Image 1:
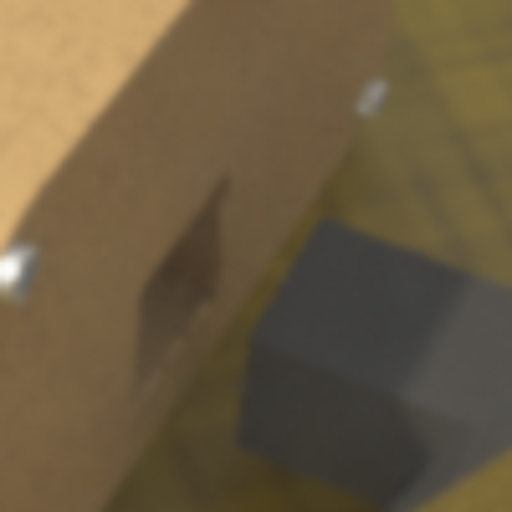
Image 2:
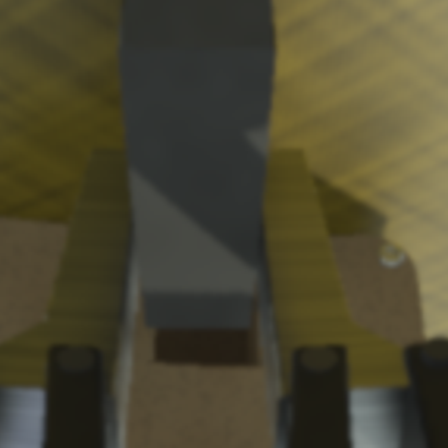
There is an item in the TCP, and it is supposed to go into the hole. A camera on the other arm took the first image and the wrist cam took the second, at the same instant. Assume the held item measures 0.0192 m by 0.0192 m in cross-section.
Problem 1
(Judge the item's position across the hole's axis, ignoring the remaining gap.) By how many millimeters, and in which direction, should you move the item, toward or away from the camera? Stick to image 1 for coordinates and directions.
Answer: 3.7 mm toward the camera
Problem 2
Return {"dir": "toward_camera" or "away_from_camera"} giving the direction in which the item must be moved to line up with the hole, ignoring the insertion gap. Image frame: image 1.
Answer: {"dir": "toward_camera"}
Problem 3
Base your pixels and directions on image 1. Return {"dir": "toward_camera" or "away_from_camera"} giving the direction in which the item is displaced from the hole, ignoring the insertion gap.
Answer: {"dir": "away_from_camera"}
